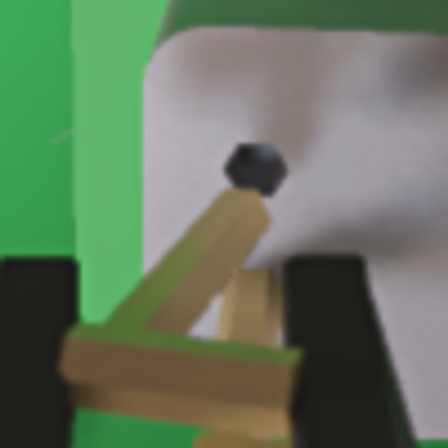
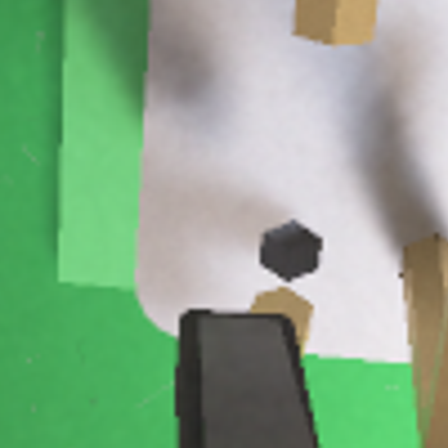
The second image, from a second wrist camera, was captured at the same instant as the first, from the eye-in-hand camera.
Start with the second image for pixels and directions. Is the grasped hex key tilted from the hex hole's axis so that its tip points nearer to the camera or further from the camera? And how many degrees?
Hard to tell from this view: somewhere between 26 degrees nearer and 12 degrees further. A closer look or another angle would help.
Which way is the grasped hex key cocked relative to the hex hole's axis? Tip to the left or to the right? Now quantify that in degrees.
Unclear from this view: somewhere between 19 degrees left and 19 degrees right. I'd look again from closer, or from another side.
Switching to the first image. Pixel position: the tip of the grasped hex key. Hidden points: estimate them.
[241, 216]
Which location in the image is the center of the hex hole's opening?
[255, 170]
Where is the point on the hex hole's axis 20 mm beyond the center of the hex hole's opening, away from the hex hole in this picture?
[243, 254]
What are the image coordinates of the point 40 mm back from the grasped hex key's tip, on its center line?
[126, 353]
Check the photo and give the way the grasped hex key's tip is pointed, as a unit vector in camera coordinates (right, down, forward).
[0.25, -0.13, 0.96]
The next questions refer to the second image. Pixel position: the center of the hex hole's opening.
[290, 251]
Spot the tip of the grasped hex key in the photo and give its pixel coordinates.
[283, 310]
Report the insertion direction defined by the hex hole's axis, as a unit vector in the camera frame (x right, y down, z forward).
[0.08, -0.51, 0.86]
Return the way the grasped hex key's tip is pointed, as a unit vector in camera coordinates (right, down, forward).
[0.24, -0.63, 0.74]
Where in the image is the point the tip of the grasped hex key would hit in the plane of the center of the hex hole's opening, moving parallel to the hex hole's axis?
[286, 257]
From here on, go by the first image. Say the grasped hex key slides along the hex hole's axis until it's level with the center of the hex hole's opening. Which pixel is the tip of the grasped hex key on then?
[249, 166]
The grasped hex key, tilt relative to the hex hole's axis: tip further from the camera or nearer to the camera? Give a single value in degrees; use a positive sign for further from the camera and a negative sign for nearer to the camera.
8
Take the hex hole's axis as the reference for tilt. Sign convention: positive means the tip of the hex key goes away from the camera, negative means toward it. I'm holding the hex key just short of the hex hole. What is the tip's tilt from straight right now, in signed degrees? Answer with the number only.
8
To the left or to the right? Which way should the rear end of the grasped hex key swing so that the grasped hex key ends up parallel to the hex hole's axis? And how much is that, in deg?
Right, 11 degrees
